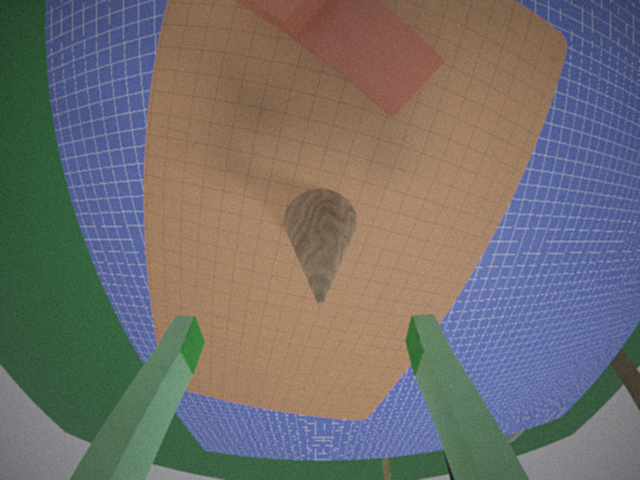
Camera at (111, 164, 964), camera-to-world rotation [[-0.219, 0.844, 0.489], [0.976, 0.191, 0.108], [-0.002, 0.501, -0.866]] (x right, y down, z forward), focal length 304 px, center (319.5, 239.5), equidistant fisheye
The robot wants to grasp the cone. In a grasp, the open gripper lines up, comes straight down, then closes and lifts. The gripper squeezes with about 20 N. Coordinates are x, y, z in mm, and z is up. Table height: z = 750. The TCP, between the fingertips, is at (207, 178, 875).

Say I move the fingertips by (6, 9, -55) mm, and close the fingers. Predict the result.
It's held firmly, and lifts cleanly.
